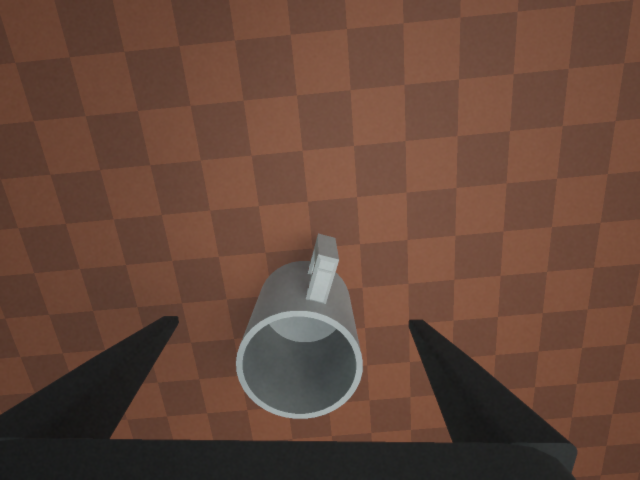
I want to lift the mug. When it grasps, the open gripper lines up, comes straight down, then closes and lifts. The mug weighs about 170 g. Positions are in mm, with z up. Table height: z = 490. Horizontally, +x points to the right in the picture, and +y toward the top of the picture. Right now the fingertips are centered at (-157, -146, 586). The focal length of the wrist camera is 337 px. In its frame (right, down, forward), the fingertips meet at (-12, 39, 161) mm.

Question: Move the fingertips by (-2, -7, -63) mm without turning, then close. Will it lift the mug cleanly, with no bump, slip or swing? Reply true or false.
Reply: true

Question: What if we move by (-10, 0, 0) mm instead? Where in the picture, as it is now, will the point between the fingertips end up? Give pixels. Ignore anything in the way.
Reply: (273, 321)

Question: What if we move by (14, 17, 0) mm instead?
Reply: (324, 288)
